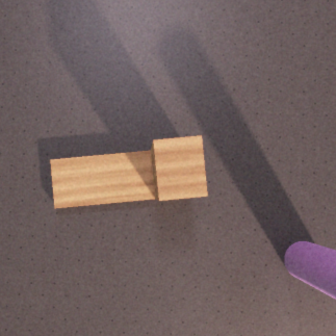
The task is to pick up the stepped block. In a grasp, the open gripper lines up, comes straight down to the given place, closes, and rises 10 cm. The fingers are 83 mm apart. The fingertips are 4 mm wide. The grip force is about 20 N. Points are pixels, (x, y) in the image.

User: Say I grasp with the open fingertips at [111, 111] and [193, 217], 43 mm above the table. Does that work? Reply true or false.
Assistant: false
